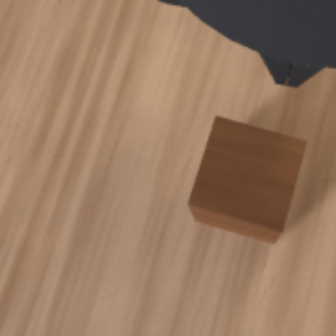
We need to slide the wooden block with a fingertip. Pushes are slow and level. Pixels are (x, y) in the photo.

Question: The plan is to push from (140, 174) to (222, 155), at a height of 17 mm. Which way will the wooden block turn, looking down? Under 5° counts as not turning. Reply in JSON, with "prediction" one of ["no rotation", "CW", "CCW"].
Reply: {"prediction": "CW"}
